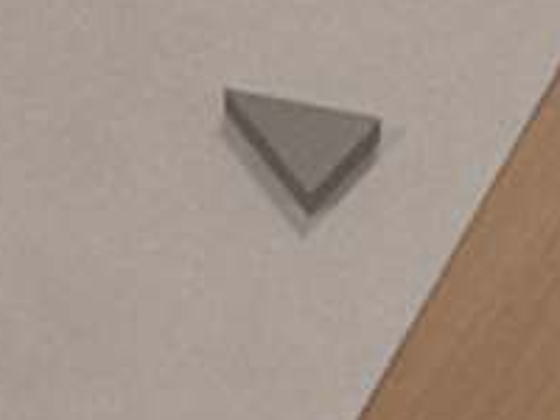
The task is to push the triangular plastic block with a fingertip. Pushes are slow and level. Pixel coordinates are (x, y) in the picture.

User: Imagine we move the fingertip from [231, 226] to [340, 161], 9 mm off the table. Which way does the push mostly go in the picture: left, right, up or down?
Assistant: right

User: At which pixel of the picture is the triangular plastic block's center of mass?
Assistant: [304, 144]

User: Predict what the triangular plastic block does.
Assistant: It slides, and turns counterclockwise by about 45° (seen from above).
